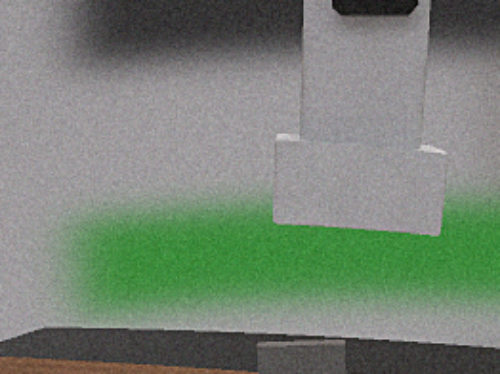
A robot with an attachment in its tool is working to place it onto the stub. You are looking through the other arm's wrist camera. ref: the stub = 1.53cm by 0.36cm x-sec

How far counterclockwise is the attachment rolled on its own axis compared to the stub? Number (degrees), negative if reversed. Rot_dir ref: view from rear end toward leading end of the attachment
0
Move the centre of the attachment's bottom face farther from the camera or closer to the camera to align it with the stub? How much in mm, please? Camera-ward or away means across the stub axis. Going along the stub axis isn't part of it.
2.4 mm farther
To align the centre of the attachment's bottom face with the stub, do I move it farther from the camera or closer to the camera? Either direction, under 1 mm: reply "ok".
Farther
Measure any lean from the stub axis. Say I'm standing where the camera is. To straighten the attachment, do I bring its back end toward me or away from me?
Away
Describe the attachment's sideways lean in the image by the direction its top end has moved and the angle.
Right, 6°
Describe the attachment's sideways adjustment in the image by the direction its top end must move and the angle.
Left, 6°
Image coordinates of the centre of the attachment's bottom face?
[354, 219]
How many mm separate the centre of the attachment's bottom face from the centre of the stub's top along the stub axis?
21.1 mm
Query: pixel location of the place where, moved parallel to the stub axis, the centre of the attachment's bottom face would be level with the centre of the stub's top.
[357, 345]
